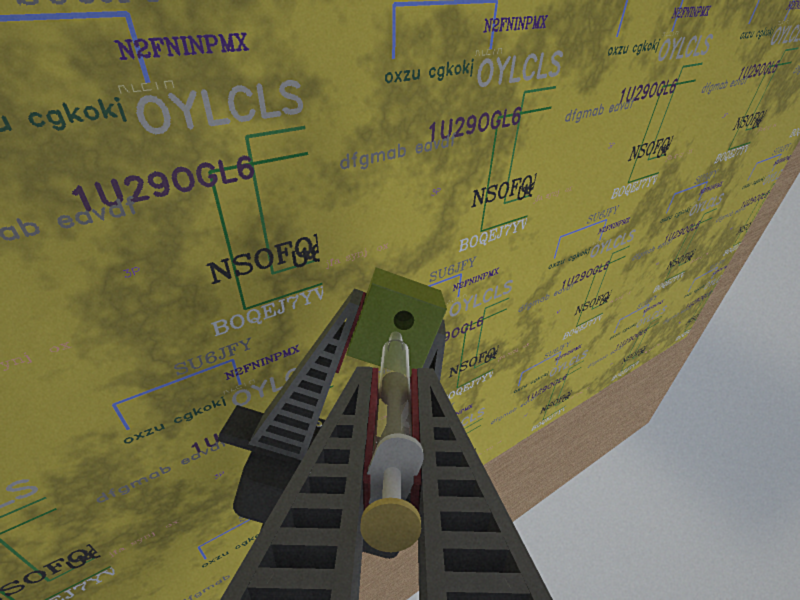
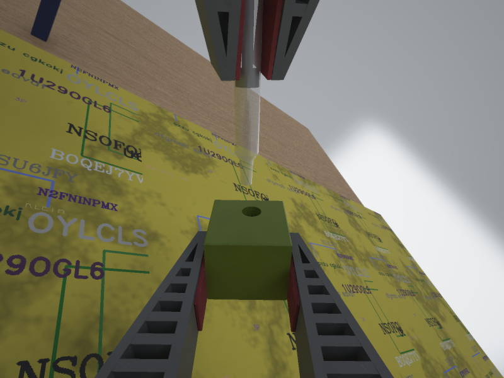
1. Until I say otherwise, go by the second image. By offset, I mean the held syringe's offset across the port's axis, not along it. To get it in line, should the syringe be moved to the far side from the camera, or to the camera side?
To the far side from the camera, 2 mm.
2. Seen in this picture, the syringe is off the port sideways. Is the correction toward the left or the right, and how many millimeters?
Toward the right, 3 mm
